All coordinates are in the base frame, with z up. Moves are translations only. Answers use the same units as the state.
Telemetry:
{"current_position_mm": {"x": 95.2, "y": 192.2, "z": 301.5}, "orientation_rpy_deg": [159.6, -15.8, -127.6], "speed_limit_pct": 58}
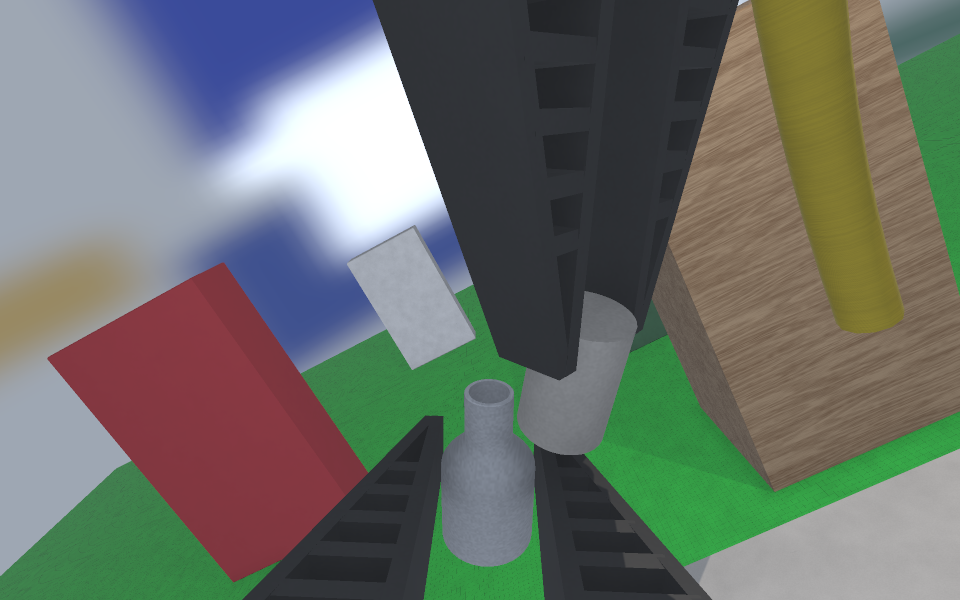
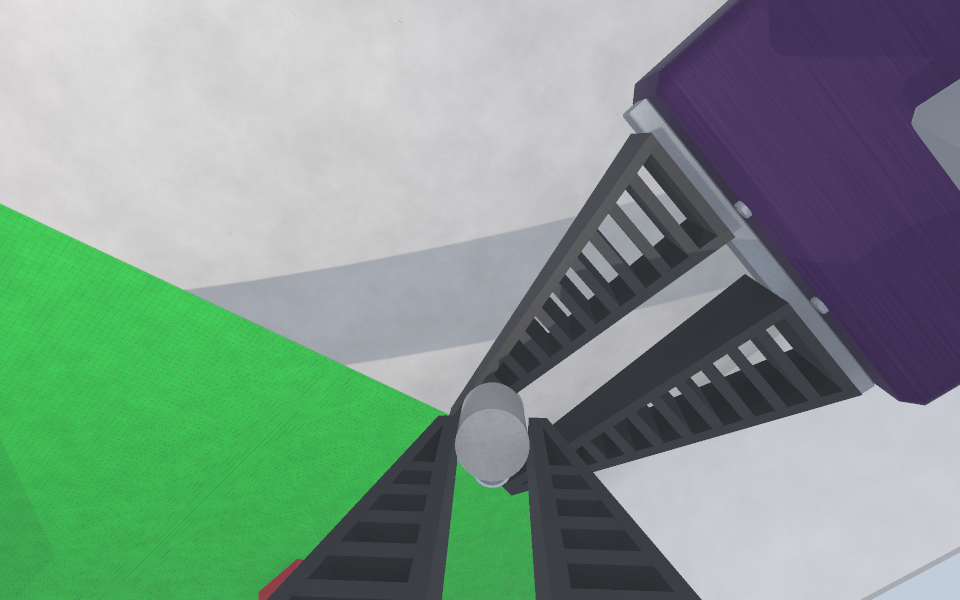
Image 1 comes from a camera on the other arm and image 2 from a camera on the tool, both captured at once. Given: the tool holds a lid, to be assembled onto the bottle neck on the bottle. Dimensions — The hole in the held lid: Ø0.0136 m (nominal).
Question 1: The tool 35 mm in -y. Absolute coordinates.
{"x": 95.2, "y": 157.2, "z": 301.5}
